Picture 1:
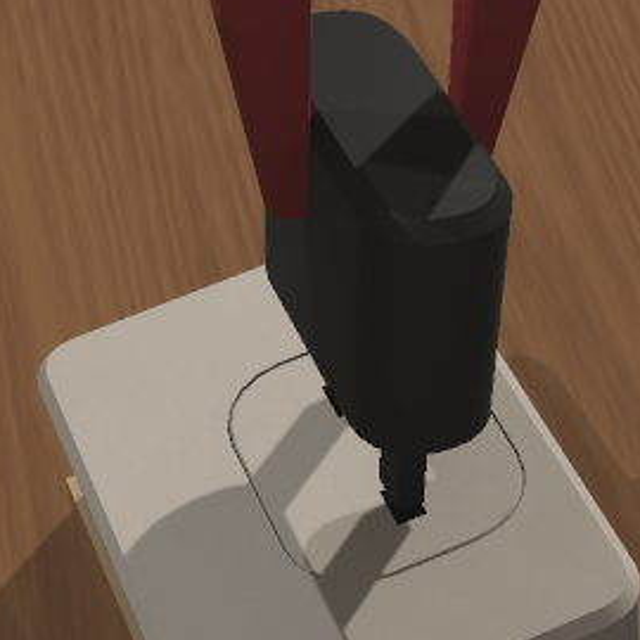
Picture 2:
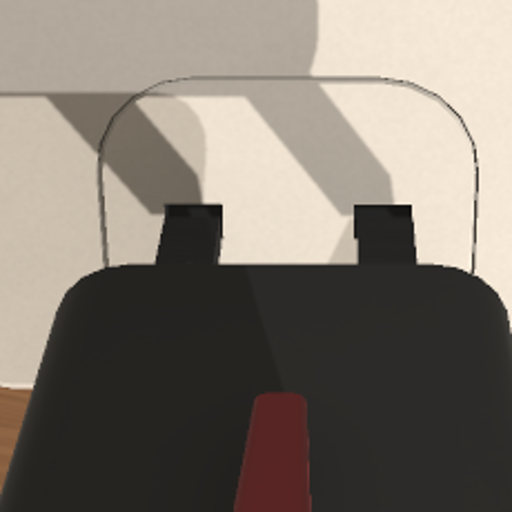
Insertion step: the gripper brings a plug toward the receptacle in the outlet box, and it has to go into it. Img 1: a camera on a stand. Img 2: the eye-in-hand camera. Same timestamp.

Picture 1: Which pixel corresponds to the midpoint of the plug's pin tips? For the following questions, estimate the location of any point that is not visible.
[370, 438]
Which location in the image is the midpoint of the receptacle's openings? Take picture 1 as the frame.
[373, 448]
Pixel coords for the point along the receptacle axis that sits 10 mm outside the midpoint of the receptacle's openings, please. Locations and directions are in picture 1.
[362, 400]
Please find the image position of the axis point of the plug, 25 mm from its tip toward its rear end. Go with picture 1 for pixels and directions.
[376, 302]
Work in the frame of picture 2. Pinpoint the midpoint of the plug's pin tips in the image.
[289, 228]
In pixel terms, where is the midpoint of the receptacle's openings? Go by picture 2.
[288, 221]
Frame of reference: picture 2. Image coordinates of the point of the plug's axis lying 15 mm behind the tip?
[284, 310]
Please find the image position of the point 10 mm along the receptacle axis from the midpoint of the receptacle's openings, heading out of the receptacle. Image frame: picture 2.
[284, 259]
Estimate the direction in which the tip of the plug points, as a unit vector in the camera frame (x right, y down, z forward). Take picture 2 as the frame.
[0.00, -0.52, 0.85]
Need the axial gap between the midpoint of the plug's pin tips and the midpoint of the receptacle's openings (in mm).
2
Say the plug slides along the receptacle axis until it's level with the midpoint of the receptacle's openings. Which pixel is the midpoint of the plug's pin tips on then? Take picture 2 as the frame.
[289, 221]
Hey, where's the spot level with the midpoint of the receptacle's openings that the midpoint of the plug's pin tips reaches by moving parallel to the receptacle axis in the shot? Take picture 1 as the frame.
[372, 447]
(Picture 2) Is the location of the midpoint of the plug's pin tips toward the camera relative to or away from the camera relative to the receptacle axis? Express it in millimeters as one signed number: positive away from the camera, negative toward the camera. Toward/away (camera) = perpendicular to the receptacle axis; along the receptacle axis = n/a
0
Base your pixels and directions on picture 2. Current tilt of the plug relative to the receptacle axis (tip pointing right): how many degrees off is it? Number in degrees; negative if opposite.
-1
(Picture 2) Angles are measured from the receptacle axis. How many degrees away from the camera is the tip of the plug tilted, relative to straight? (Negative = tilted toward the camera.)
-10°
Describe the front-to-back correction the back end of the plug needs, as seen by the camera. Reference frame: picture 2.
Leaning toward the camera
